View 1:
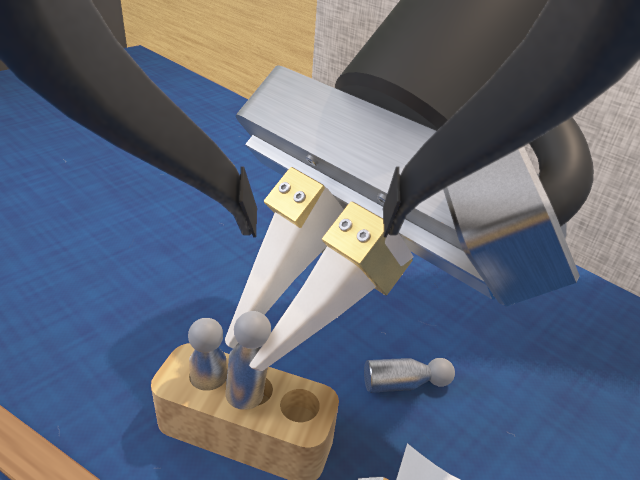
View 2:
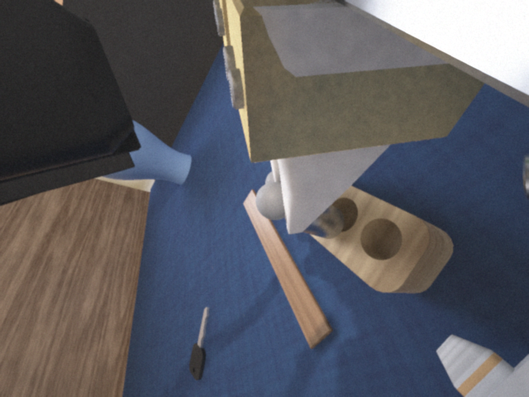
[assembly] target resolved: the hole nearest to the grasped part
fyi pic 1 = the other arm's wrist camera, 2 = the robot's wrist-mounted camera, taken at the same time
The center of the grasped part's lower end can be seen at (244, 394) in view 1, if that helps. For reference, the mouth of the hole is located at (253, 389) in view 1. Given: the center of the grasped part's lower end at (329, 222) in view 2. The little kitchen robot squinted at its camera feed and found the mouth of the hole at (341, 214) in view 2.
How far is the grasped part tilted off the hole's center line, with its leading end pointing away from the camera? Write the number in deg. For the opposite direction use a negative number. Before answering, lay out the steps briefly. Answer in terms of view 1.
Leading end at (244, 394)
30 mm back along its center line: (251, 338)
If it were straight, that would be at (243, 340)
The difference has a component of 2.0 px away from the camera
At about 2.15 px/mm, that's 2.0 / 2.15 = 0.9 mm
Its rear end leans asin(0.9 / 30) = 2° that way, so its leading end points toward the camera
Answer: -2
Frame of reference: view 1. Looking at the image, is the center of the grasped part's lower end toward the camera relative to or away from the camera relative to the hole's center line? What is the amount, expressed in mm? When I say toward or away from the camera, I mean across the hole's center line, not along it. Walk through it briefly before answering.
View 1: leading end at (244, 394), hole at (253, 389)
View 2: leading end at (329, 222), hole at (341, 214)
Let g be the gap along the axis, d the offset away from view 1's camera, and s the offset to the right in view 1
s ≈ -3.5 mm
In view 1 it looks -1.8 mm out along the axis: 0.61 g + 0.79 d + 0.01 s = -1.8
In view 2 it looks 5.1 mm across the axis (down is positive): -0.97 d - 0.24 s = 5.1
Solving: g = 2.8 mm, d = -4.4 mm
Answer: Toward, 4.4 mm
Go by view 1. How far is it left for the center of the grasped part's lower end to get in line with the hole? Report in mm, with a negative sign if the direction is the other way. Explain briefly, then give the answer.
Leading end at (244, 394), hole at (253, 389)
Gap along the axis ≈ 2.8 mm
Pushed straight in, it lands at (244, 399)
Its miss has a component of 9.1 px left
Scale that way ≈ 2.61 px/mm
Offset = 9.1 / 2.61 = 3.5 mm
Answer: -3.5
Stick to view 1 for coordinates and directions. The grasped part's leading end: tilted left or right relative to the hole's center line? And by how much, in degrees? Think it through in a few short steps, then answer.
Leading end at (244, 394)
30 mm back along its center line: (251, 338)
If it were straight, that would be at (243, 340)
The difference has a component of 7.8 px right
At about 2.9 px/mm, that's 7.8 / 2.9 = 2.7 mm
Its rear end leans asin(2.7 / 30) = 5° that way, so its leading end points left
Answer: Left, 5°
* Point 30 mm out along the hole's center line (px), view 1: (253, 336)
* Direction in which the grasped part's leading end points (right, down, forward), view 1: [-0.16, 0.81, 0.56]
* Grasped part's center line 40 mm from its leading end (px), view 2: (262, 196)
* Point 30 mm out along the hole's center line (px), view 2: (292, 196)
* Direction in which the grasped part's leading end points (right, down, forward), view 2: [0.71, 0.28, 0.64]
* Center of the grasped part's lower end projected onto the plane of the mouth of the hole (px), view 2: (333, 223)
